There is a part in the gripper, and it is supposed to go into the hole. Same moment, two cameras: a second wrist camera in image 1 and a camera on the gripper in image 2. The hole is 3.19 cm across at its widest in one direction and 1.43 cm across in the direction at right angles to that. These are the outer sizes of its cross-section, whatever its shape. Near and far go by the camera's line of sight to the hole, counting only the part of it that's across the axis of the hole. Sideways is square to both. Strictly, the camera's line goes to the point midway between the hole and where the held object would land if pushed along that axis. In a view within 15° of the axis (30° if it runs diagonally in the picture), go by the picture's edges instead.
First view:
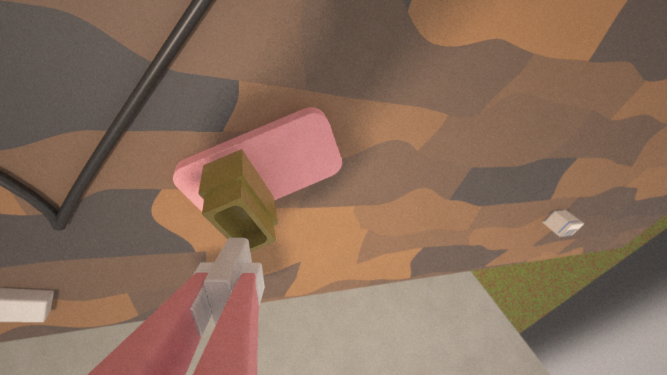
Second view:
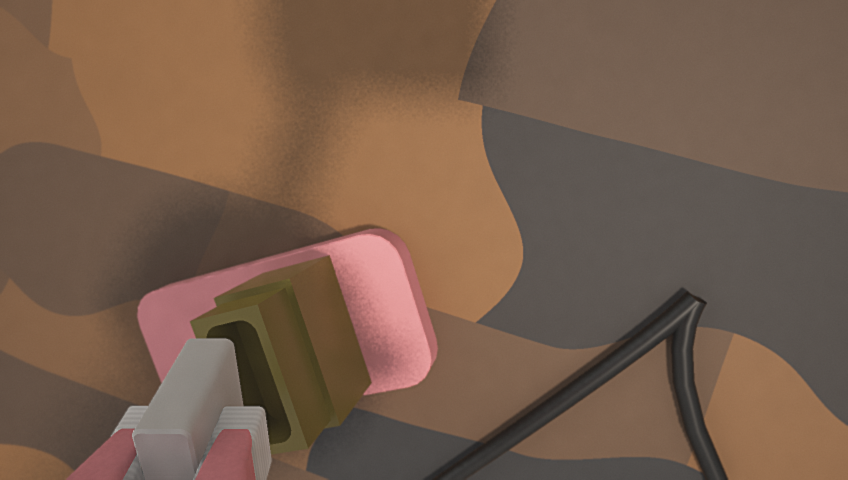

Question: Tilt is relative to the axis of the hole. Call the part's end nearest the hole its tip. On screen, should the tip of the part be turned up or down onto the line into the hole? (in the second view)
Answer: down

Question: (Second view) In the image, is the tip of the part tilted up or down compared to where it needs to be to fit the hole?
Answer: up

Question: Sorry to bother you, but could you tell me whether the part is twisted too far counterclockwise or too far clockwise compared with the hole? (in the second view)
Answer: Clockwise

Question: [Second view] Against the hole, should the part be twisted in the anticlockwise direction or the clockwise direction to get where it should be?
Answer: anticlockwise

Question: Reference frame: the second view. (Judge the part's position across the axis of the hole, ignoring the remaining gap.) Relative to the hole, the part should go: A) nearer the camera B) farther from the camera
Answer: B

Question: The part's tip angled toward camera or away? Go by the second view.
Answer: away

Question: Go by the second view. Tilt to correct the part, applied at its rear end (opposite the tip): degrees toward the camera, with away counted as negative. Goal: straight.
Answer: -2°
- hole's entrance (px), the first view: (242, 229)
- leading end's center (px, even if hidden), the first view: (241, 260)
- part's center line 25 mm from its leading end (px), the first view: (222, 304)
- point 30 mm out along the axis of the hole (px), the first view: (243, 281)
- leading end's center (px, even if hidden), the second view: (218, 389)
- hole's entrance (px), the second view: (248, 384)
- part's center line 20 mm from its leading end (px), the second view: (185, 463)
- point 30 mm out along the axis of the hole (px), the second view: (164, 455)
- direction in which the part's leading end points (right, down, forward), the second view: [-0.01, -0.44, 0.90]
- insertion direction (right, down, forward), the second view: [0.24, -0.21, 0.95]
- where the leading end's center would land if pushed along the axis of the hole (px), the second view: (254, 361)
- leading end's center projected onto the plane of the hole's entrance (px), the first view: (241, 237)

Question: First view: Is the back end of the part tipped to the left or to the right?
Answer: left
